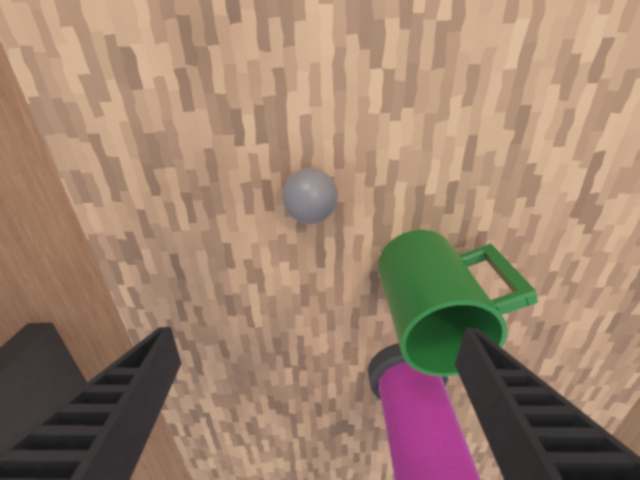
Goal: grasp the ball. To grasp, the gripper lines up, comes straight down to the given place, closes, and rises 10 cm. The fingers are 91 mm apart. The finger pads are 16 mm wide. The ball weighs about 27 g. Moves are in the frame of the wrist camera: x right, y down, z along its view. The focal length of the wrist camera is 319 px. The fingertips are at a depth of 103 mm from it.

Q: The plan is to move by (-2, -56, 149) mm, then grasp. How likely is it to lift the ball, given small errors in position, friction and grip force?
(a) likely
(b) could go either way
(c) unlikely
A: b
